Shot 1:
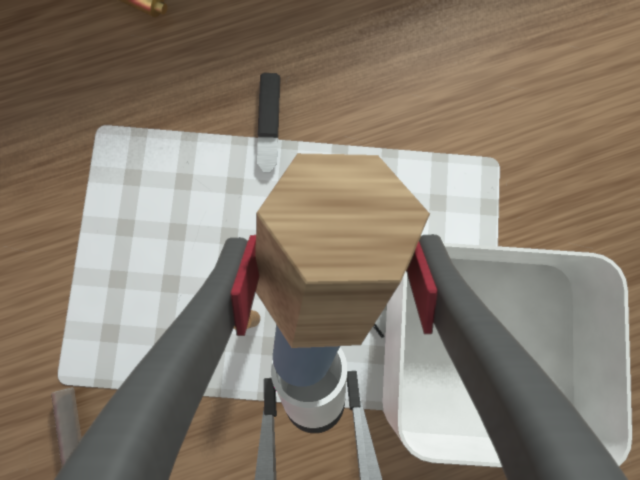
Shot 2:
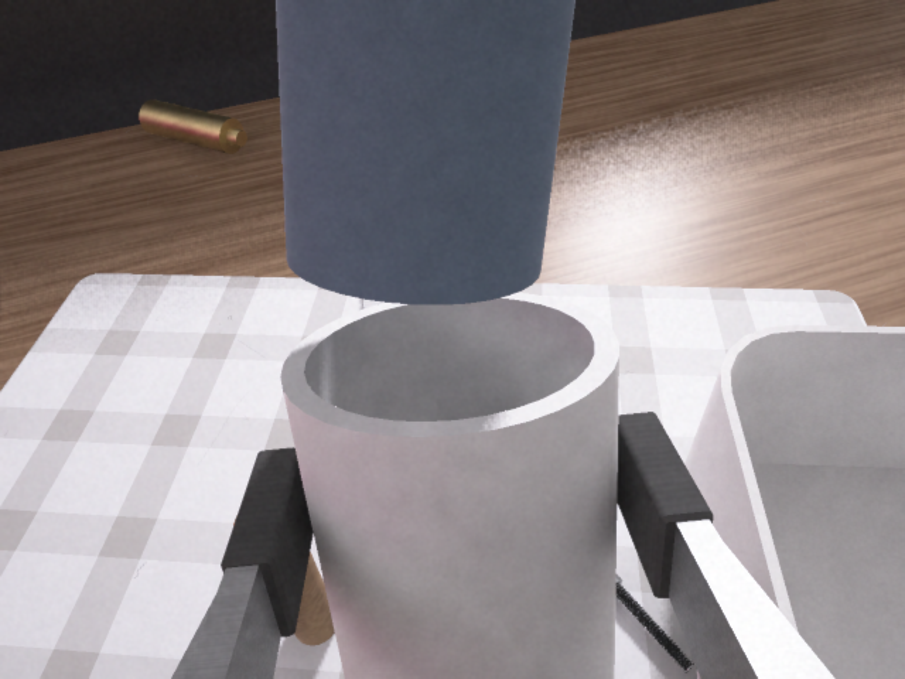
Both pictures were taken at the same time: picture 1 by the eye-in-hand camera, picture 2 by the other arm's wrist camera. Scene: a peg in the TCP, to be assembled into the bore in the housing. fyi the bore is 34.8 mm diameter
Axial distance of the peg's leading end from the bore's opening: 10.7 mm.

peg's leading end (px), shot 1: [301, 356]
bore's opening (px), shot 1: [308, 368]
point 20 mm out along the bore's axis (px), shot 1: [306, 356]
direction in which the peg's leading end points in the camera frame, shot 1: [-0.12, 0.50, 0.85]
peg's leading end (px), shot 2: [415, 258]
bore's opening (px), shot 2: [448, 347]
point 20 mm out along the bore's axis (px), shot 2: [432, 181]
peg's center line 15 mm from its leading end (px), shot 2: [421, 127]
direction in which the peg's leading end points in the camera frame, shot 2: [-0.06, 0.91, 0.42]
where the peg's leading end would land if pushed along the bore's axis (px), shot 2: [424, 340]
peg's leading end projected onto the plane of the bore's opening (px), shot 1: [303, 362]
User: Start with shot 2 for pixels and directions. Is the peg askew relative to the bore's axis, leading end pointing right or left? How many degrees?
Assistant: 9° left
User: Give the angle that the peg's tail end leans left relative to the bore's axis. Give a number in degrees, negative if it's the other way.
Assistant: -9
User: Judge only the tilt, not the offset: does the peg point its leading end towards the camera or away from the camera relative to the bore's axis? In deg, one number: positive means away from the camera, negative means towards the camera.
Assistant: 2
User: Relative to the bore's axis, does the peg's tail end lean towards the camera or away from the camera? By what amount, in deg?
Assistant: 2° towards
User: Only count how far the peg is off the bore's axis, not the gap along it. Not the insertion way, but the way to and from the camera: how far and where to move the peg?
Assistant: 3.0 mm closer to the camera
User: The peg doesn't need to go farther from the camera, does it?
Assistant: No, it doesn't.
